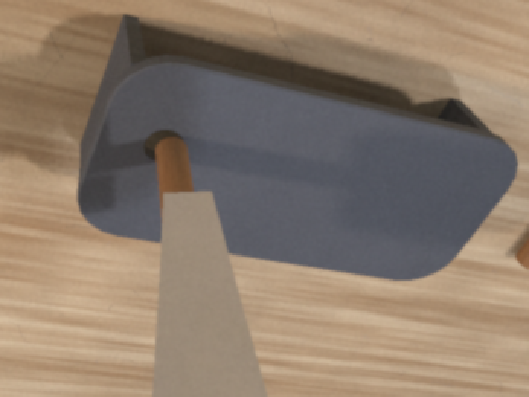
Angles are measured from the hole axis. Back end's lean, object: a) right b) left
b

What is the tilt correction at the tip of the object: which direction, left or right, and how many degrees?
Left, 3.1°

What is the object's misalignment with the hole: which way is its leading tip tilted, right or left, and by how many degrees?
Right, 3.1 degrees

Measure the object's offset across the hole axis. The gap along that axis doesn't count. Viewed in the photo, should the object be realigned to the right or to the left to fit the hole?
Left
